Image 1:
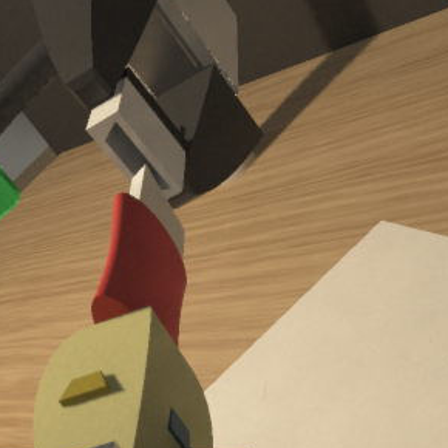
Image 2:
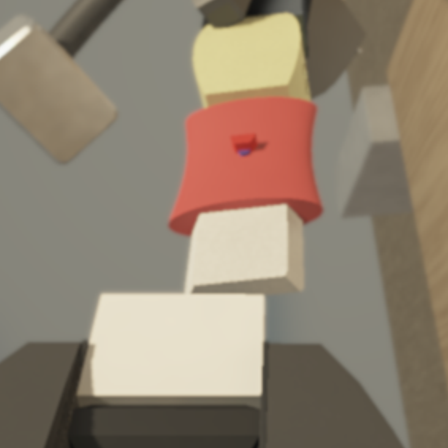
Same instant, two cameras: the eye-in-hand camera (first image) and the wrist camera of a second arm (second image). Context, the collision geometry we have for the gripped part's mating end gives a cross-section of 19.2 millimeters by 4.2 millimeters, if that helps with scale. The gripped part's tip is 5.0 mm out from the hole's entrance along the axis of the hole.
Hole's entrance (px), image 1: (135, 161)
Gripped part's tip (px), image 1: (157, 200)
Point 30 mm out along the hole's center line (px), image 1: (119, 247)
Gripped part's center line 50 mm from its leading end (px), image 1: (133, 375)
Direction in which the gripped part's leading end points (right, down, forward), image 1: [0.00, -0.54, 0.84]
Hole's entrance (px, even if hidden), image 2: (184, 313)
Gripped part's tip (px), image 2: (241, 289)
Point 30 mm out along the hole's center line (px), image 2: (201, 179)
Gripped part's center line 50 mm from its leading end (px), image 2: (252, 100)
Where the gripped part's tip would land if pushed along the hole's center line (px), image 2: (239, 315)
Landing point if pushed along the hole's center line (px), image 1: (158, 187)

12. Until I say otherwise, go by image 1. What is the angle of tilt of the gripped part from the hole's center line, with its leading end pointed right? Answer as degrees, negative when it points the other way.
0

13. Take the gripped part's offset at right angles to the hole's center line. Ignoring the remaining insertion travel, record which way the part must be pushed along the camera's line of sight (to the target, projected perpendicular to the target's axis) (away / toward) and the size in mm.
Toward, 5.8 mm

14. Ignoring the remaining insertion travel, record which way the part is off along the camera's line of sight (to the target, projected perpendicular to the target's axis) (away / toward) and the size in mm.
Away, 5.8 mm

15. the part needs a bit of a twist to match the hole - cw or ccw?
ccw

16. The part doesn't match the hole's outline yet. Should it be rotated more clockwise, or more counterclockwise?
It should be rotated more counterclockwise.
